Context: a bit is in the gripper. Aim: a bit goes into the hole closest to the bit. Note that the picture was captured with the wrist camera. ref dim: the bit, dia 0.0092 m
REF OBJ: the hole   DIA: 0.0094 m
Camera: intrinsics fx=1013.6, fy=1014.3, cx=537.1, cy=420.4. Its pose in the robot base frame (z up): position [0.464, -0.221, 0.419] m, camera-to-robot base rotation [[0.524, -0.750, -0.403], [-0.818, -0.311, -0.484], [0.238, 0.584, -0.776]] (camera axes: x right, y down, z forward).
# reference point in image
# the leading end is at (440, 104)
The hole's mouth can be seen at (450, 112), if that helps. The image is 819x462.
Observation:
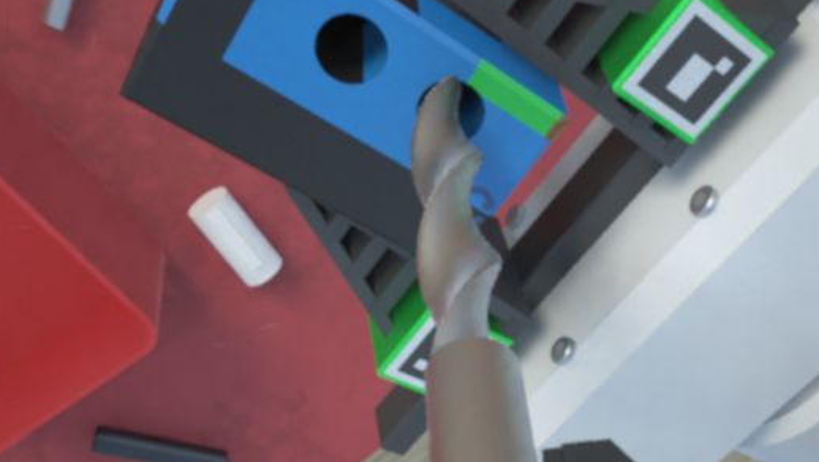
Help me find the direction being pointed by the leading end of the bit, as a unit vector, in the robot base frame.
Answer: [0.14, -0.05, -0.99]
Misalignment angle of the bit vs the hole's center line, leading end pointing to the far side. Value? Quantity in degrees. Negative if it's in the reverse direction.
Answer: 0
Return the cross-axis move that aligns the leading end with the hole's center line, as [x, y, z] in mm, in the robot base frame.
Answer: [-0.4, -1.9, 0.0]
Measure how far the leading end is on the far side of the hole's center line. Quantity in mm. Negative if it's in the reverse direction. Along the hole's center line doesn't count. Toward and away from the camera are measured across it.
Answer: -1
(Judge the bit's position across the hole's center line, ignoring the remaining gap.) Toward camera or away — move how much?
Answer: 1 mm away from the camera.
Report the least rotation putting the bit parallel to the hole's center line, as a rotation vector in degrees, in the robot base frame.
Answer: [0, 0, 0]
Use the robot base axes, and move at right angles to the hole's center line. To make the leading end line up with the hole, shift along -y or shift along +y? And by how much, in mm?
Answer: -y, 2 mm
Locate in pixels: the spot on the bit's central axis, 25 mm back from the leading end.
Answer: (452, 200)
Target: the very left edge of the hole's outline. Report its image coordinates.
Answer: (416, 116)
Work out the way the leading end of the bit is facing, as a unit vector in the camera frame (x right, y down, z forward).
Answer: [-0.12, -0.67, 0.73]
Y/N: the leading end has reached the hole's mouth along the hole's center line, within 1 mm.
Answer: yes
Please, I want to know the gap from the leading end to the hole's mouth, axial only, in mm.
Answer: 0 mm
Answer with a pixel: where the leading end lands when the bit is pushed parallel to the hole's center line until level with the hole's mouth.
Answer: (440, 103)
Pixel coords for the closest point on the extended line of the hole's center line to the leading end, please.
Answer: (451, 114)
